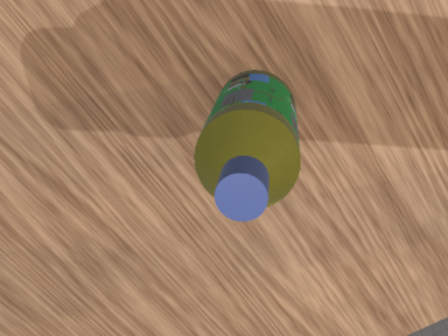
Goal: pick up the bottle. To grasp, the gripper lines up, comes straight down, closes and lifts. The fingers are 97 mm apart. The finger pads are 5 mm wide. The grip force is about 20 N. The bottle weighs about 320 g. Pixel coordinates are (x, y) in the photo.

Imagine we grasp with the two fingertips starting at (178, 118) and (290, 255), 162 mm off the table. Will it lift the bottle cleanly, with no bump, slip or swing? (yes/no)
yes
